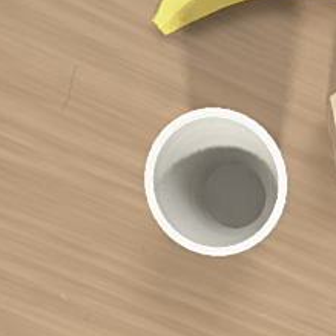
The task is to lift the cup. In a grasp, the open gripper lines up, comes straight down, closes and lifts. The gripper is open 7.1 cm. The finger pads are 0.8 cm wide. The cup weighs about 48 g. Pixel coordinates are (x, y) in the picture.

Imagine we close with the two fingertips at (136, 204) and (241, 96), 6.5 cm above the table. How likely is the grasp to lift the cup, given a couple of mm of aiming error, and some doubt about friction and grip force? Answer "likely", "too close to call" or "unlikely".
unlikely
